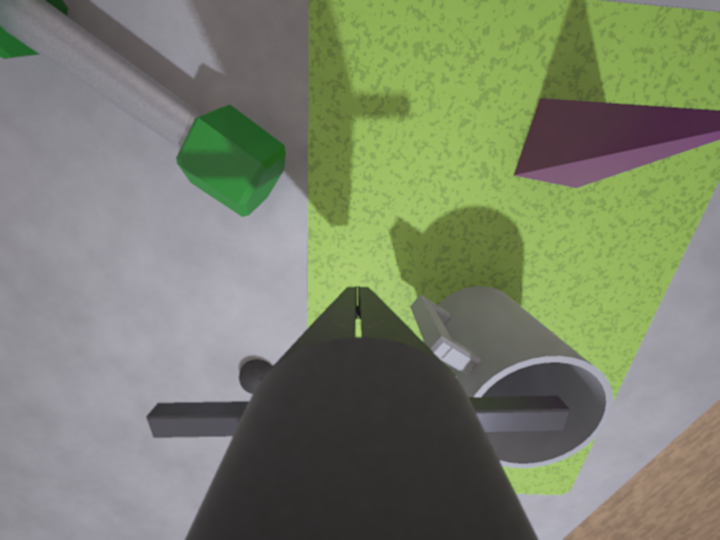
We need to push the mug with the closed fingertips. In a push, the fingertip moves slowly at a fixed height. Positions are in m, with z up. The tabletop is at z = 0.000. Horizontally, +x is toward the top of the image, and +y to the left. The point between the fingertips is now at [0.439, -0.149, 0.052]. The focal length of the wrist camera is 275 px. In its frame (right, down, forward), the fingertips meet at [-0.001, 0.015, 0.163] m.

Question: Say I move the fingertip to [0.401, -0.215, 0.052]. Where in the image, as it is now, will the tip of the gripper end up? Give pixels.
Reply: [460, 348]

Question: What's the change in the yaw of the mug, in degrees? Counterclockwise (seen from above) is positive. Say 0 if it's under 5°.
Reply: 0

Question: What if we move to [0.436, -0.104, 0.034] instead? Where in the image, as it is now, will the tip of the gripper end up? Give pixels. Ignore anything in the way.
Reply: [287, 288]

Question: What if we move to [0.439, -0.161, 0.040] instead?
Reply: [375, 286]

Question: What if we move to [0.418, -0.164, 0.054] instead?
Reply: [382, 328]

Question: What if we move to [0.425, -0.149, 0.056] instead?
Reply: [357, 320]

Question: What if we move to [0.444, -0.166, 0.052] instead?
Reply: [386, 287]

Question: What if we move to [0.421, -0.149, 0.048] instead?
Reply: [357, 319]
